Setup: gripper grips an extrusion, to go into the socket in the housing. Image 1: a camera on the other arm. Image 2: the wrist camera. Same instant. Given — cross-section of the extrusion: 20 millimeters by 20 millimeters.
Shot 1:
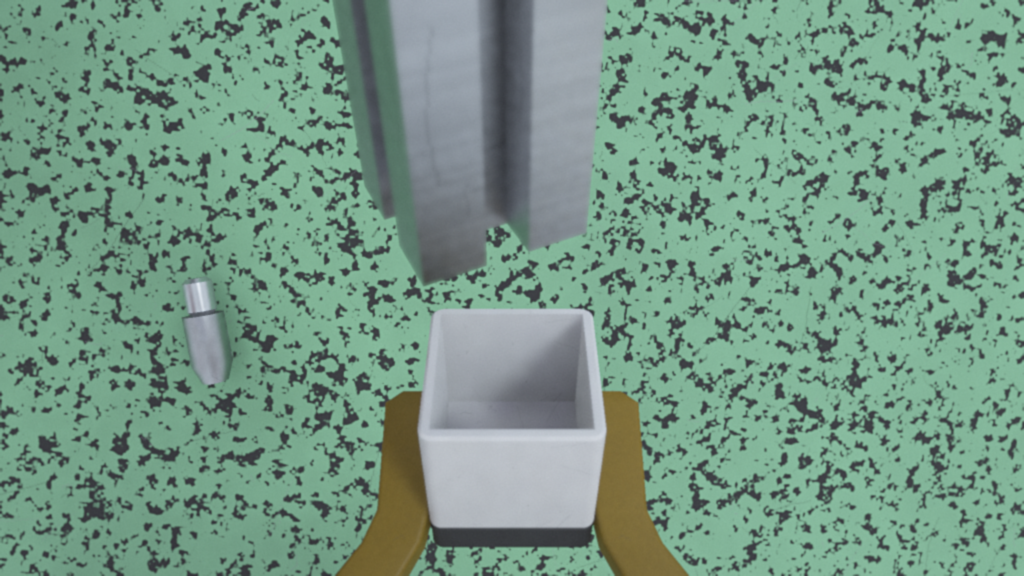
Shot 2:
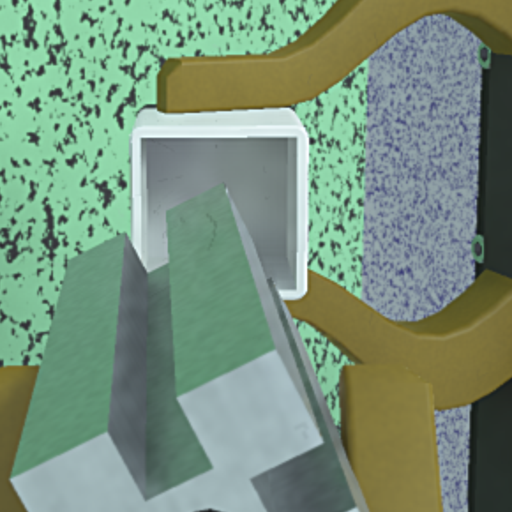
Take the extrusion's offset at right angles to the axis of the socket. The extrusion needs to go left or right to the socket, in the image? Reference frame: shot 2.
Right
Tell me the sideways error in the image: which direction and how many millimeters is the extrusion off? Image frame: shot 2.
Left, 4.3 mm
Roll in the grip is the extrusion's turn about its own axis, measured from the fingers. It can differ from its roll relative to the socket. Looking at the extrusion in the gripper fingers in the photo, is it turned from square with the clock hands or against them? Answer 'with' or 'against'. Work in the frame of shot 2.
against
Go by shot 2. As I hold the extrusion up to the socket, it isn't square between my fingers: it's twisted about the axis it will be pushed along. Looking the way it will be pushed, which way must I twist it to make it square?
Clockwise
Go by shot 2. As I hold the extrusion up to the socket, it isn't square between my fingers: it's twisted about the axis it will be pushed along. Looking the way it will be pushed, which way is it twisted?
Counterclockwise
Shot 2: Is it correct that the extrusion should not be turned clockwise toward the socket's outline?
No
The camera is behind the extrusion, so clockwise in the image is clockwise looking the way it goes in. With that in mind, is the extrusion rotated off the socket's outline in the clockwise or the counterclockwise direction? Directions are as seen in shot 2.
It's rotated off in the counterclockwise direction.
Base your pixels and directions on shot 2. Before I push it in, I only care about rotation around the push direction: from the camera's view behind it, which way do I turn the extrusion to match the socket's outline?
Clockwise
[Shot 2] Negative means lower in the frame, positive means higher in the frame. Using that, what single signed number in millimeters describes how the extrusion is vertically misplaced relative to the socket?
-4.9 mm
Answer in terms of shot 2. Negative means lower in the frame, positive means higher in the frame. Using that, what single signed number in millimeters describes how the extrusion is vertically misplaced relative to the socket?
-4.9 mm
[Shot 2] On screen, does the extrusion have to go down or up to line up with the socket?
Up
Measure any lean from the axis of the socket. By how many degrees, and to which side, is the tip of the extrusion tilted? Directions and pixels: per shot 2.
2° to the left
